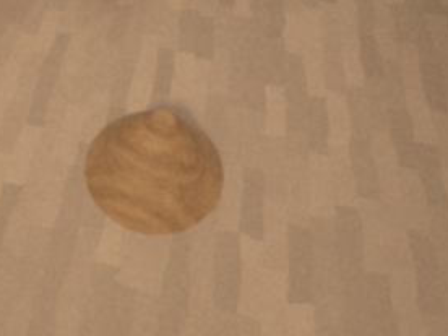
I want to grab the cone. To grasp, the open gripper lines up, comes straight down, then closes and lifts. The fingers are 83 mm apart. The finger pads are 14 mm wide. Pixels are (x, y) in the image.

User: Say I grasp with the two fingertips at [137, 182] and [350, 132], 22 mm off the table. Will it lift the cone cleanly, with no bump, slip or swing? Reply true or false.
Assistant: false
